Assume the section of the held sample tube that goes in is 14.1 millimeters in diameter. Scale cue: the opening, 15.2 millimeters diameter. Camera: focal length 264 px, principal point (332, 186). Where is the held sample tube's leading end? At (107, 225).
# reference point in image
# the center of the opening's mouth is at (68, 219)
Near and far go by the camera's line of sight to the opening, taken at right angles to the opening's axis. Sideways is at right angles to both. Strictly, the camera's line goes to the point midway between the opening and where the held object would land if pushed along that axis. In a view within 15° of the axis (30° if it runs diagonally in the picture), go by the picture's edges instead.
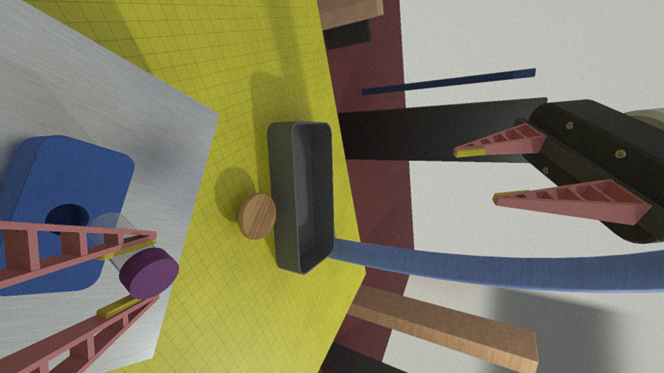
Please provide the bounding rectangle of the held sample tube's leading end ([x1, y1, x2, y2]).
[88, 212, 124, 238]
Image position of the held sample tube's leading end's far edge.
(121, 229)
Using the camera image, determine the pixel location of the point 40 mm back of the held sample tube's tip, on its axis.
(152, 275)
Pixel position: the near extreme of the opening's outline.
(48, 213)
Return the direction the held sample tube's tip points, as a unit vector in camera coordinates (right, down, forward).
[-0.80, -0.41, 0.44]
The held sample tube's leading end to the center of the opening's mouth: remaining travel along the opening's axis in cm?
2.47 cm
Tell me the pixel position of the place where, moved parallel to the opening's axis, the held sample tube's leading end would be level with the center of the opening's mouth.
(84, 218)
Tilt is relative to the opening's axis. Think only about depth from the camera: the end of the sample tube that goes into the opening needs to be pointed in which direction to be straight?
Away from the camera
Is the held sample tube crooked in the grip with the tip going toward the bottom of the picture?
no
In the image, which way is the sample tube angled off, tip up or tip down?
Tip up
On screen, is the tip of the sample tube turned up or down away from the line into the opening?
up
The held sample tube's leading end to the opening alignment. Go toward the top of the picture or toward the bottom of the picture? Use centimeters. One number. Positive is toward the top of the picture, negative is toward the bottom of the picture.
-0.28
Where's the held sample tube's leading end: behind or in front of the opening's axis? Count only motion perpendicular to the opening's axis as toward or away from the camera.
behind
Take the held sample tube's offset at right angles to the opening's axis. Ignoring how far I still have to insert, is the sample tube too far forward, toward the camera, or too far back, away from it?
It's too far back.
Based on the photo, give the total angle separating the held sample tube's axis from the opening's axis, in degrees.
20 degrees
